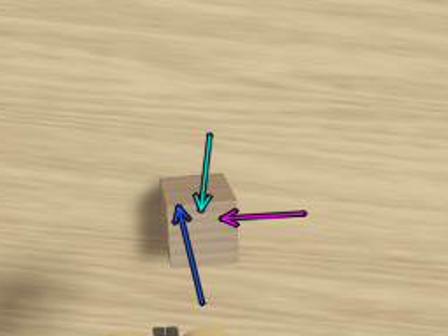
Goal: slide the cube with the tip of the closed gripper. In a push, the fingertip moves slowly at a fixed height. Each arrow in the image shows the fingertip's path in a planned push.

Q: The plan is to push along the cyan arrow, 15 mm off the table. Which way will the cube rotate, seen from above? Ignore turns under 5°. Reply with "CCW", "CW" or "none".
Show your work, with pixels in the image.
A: The push goes from (209, 135) to (201, 209).
In the image, it goes mostly down.
The center of mass is at (197, 218). Projected to the push's height, it's at (200, 226).
The push's line passes through the center of mass.
Pushing down, through the center of mass, slides it with almost no turn.
Answer: none
